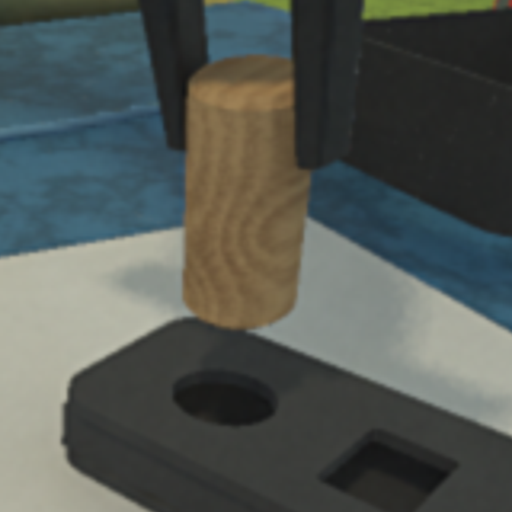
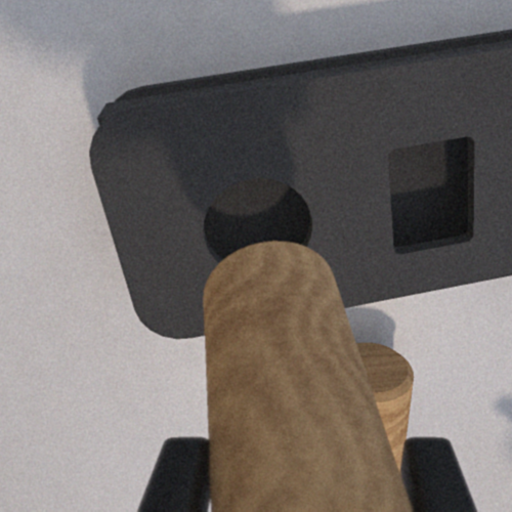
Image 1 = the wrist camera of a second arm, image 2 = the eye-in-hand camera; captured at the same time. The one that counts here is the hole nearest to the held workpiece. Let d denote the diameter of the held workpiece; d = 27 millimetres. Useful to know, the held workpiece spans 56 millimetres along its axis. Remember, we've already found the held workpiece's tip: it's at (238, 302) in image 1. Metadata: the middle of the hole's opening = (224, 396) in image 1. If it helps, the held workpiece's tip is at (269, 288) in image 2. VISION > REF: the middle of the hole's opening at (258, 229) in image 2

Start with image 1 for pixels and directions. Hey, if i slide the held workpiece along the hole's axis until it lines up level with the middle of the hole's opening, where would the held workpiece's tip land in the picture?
(224, 397)

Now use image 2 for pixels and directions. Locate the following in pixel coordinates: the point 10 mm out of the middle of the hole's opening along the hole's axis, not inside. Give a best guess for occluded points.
(262, 248)

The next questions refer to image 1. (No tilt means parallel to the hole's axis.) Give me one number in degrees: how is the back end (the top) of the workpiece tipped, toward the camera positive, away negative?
+7.2°

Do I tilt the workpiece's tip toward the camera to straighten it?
Yes.

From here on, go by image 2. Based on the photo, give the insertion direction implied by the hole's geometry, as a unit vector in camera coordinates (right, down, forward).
[-0.16, -0.41, 0.90]

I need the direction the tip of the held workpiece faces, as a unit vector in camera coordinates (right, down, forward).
[-0.18, -0.54, 0.83]

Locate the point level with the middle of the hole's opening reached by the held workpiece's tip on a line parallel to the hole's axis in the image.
(258, 229)

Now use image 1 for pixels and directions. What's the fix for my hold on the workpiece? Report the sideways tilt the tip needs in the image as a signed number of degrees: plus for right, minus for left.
-3.8°

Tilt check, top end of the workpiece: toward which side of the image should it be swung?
Right

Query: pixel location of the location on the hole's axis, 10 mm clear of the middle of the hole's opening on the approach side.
(229, 363)

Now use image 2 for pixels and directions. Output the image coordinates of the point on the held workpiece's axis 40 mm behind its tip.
(301, 464)

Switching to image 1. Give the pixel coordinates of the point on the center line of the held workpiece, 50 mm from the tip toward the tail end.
(252, 102)
